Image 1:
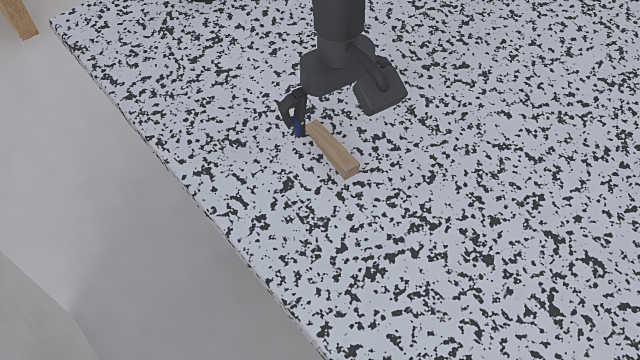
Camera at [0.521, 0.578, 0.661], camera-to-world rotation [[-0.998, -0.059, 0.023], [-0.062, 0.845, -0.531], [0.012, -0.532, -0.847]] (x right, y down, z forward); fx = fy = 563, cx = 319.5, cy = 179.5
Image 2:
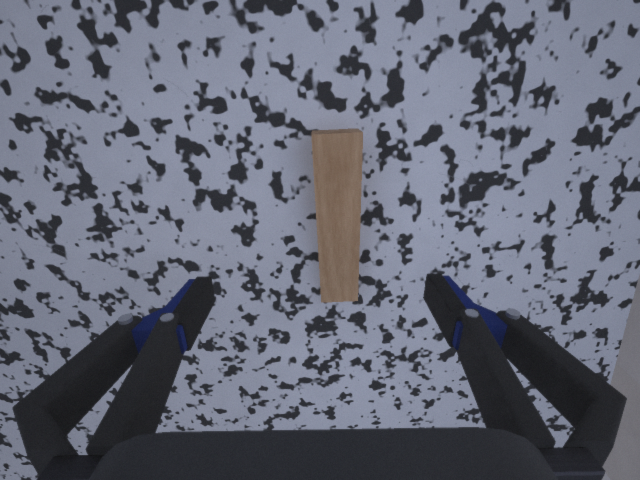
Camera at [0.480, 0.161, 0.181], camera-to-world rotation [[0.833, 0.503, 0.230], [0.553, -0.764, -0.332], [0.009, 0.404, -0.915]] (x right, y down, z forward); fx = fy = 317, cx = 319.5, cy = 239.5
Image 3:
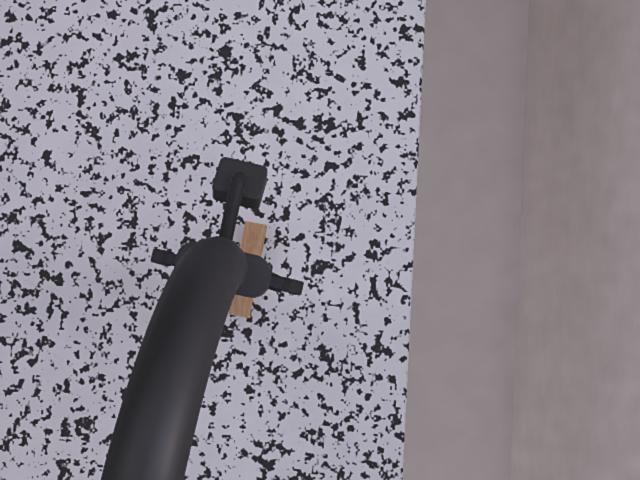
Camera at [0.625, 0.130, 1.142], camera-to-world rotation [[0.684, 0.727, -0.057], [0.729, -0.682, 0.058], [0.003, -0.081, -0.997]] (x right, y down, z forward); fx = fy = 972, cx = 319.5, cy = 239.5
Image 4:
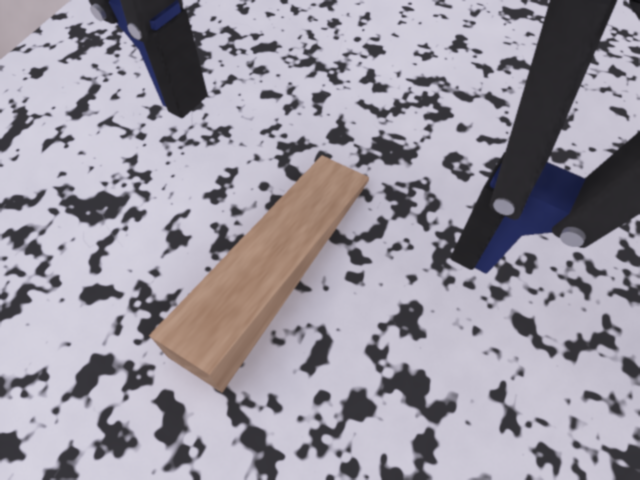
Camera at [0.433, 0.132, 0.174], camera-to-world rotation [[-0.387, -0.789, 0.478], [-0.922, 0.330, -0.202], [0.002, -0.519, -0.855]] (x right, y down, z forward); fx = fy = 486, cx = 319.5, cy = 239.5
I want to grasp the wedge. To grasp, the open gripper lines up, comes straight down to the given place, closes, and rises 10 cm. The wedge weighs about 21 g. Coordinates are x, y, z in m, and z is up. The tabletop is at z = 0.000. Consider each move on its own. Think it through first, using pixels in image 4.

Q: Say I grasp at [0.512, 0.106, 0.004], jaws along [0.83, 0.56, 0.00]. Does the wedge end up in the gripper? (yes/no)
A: Open fingertips: [203, 225] and [414, 351]
Their height above the table: 0.004 m
Way in: clear.
The fingers overlap it by 0.011 m from their tips.
Width at the pads: 0.025 m
Once gripped, the pads press on it about 5° from head-on.
Weight: about 21 g
Center of mass: [257, 277], 0.008 m horizontally from the middle of where it's gripped
The pads can hold that.
Answer: yes

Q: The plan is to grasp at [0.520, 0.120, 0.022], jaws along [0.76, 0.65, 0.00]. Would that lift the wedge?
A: Open fingertips: [144, 206] and [382, 315]
Their height above the table: 0.022 m
Way in: clear.
Between the pads: nothing. They close 0.006 m short of it.
Answer: No.

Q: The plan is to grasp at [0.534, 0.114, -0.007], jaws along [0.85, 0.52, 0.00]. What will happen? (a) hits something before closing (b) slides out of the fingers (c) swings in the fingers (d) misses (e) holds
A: Open fingertips: [182, 204] and [363, 322]
Their height above the table: -0.007 m
Way in: a finger hits the table at [158, 198].
Answer: a
